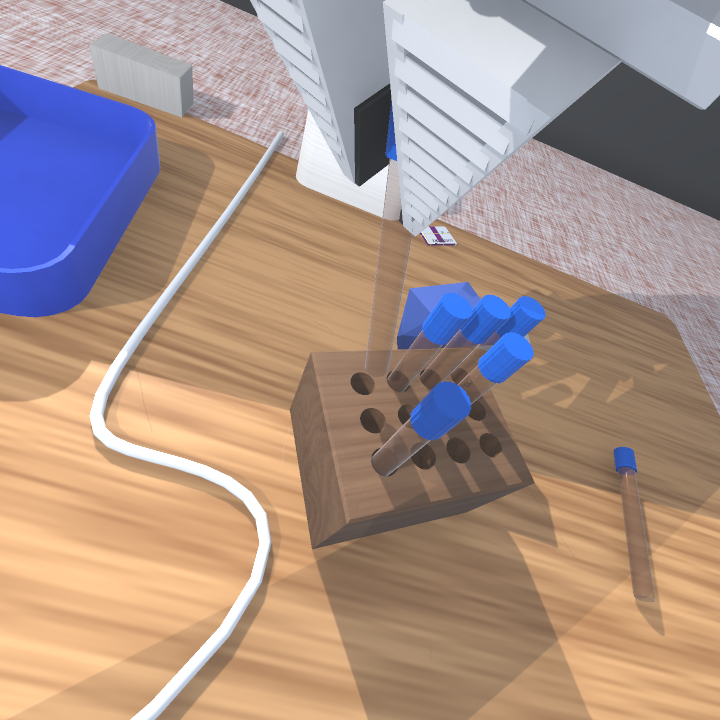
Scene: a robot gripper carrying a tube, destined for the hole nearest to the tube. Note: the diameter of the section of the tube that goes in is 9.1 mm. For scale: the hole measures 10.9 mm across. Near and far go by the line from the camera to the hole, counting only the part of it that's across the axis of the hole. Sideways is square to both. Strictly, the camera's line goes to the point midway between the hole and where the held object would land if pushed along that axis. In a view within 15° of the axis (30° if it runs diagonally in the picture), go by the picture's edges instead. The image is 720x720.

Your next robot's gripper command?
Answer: Swing the tube's back end 18 degrees right and 5 degrees closer to the camera, pivoting on its tip. Shift the tube 1.6 mm left. Then push it straight in.
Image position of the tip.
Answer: [376, 369]
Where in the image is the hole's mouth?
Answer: [362, 383]
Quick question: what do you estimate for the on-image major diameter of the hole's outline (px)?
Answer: 26
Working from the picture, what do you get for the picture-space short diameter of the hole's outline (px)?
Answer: 21
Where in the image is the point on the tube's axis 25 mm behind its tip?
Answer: [384, 317]
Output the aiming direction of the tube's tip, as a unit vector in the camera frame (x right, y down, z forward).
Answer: [-0.07, 0.74, 0.67]
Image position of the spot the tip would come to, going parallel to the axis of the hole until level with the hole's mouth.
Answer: [365, 386]
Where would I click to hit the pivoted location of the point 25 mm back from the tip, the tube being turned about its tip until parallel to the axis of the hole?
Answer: [402, 330]
